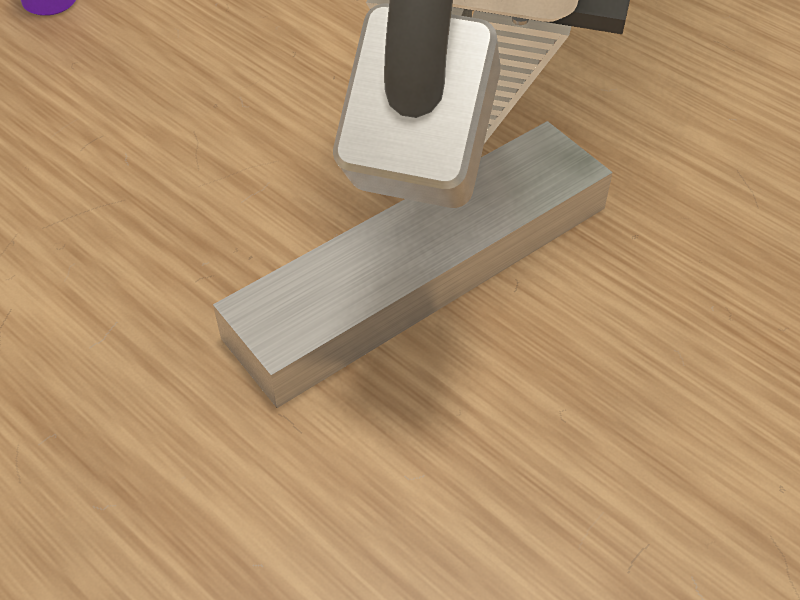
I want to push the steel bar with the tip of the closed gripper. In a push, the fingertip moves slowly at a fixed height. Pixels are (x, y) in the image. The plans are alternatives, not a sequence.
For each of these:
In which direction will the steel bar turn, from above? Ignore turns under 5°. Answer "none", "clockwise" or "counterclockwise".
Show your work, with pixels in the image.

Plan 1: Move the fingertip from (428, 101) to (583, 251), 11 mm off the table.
Center of mass: (423, 253)
Looking along the push, its line passes 43 mm left of the center of mass.
Pushing on the left turns it clockwise.
Answer: clockwise

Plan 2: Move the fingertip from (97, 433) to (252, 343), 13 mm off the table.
Center of mass: (423, 253)
The line of the push goes through the center of mass.
That leaves almost no lever to turn it.
Answer: none

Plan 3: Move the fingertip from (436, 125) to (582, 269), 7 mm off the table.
Center of mass: (423, 253)
Looking along the push, its line passes 40 mm left of the center of mass.
Pushing on the left turns it clockwise.
Answer: clockwise

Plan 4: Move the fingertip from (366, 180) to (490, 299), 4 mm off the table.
Center of mass: (423, 253)
Looking along the push, its line passes 8 mm left of the center of mass.
Pushing on the left turns it clockwise.
Answer: clockwise

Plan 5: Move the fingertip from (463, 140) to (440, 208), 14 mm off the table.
Center of mass: (423, 253)
Looking along the push, its line passes 2 mm left of the center of mass.
The fingertip meets that side 53° from head-on, so it slides along it, and the force ends up left of the center of mass.
That turns it clockwise.
Answer: clockwise
